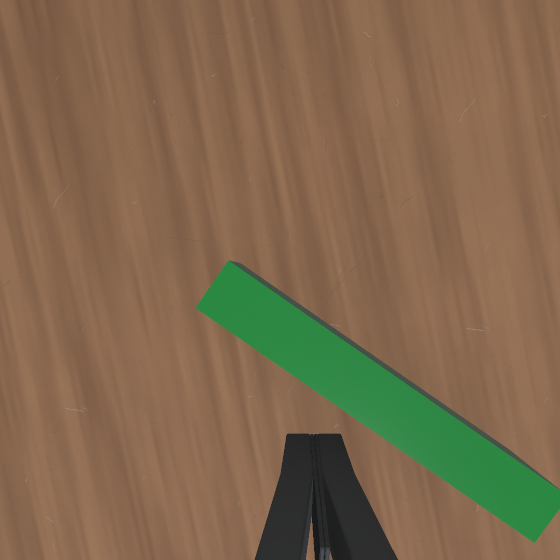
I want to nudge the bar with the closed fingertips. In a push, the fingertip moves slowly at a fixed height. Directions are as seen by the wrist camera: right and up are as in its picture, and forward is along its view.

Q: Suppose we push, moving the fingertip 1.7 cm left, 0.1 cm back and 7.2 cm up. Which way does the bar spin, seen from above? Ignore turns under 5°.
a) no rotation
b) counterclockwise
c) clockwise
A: c
